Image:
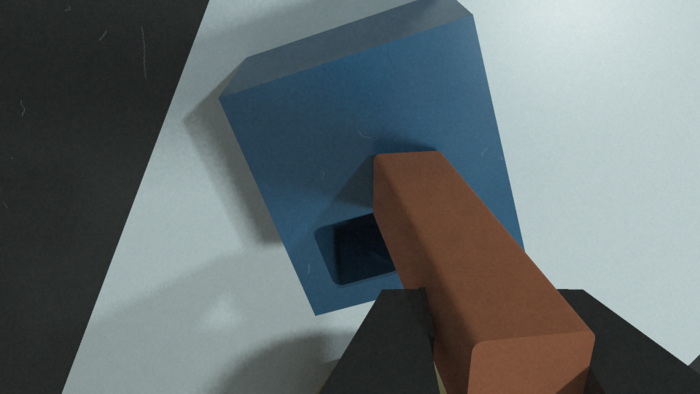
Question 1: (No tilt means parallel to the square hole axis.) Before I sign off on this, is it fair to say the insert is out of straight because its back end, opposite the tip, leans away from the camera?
No
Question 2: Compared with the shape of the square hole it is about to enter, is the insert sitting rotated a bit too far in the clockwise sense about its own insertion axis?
Yes
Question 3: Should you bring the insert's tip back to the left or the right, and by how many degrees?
The right, 8°
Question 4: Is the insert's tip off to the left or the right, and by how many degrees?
The left, 8°
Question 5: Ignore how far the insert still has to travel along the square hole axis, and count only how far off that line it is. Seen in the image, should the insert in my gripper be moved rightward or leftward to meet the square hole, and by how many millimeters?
Leftward, 17.6 mm
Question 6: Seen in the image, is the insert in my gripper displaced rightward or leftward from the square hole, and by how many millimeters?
Rightward, 17.6 mm
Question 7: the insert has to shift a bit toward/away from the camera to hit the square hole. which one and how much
away, 24.3 mm
